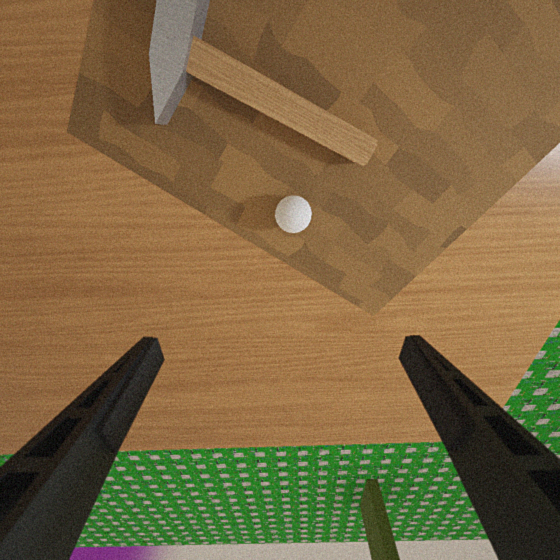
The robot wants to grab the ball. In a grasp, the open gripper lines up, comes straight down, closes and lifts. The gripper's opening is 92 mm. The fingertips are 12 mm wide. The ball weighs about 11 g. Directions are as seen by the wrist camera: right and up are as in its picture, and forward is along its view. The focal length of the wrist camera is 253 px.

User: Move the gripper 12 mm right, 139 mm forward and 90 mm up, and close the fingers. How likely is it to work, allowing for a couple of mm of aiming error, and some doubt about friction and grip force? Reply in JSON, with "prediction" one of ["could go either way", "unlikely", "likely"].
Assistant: {"prediction": "likely"}

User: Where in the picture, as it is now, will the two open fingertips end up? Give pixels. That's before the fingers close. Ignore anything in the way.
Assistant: [244, 211] and [343, 210]
